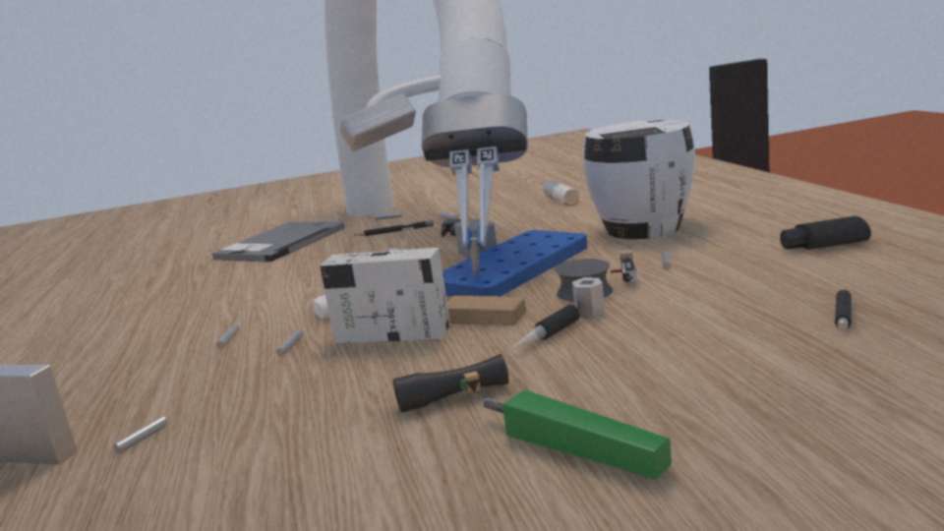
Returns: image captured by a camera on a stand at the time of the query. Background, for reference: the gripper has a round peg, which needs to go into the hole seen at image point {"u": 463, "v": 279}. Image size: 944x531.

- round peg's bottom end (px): (476, 276)
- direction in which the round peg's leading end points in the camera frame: [0.06, 0.92, 0.39]
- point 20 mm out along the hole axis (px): (460, 257)
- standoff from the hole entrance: 1.2 mm
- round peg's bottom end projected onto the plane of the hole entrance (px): (476, 277)
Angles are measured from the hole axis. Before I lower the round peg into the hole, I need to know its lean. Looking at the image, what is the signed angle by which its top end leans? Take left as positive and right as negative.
-3.5°
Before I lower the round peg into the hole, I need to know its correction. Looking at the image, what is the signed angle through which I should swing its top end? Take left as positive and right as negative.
3.5°
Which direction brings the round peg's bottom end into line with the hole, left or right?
left
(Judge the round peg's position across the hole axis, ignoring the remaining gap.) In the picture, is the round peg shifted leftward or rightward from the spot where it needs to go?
It's shifted rightward.
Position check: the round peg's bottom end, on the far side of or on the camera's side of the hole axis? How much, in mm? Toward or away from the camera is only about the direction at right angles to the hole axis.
Can't tell exactly from this view: probably between 10.0 mm to the camera's side and 2.0 mm to the far side. A closer look or another angle would help.
